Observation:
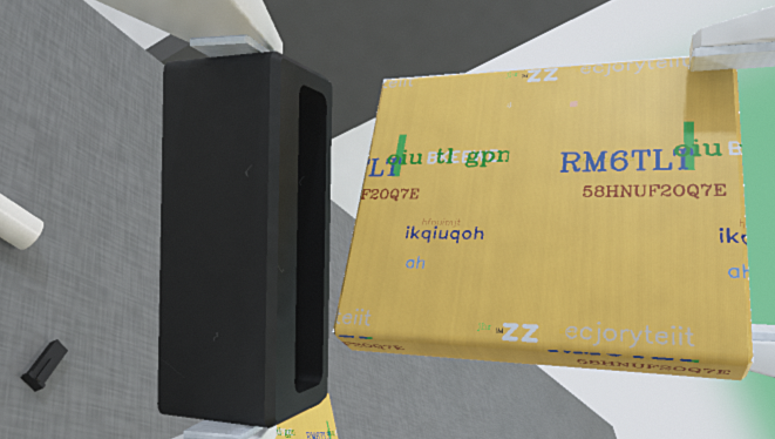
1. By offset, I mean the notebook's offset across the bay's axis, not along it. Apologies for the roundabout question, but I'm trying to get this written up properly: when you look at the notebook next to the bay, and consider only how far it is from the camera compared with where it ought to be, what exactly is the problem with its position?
It's too far from the camera
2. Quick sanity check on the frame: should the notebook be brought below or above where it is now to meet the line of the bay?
Below
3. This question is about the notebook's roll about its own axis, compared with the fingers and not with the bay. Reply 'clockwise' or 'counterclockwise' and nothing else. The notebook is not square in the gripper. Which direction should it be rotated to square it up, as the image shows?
counterclockwise
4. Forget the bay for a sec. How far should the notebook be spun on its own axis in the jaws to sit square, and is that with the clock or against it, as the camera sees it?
25 degrees against the clock
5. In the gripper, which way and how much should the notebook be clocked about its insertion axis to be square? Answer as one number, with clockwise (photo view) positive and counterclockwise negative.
-25°
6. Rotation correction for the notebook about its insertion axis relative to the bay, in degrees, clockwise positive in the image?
-25
